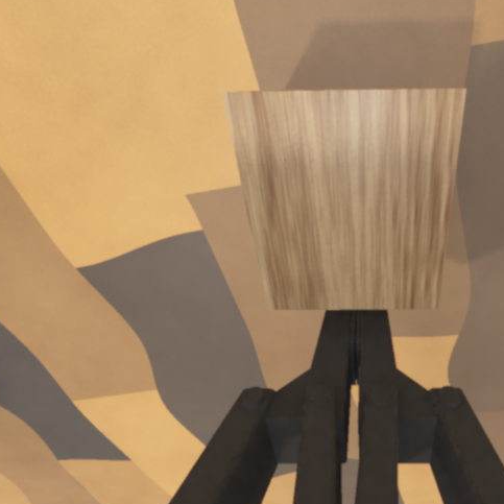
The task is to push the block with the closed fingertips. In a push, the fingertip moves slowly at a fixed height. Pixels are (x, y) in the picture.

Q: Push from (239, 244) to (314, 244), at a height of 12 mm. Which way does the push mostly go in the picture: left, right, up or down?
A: right

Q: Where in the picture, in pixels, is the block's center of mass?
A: (353, 188)

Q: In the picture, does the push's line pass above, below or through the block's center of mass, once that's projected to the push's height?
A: Below it

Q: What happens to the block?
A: It slides, and turns counterclockwise by about 25° (seen from above).
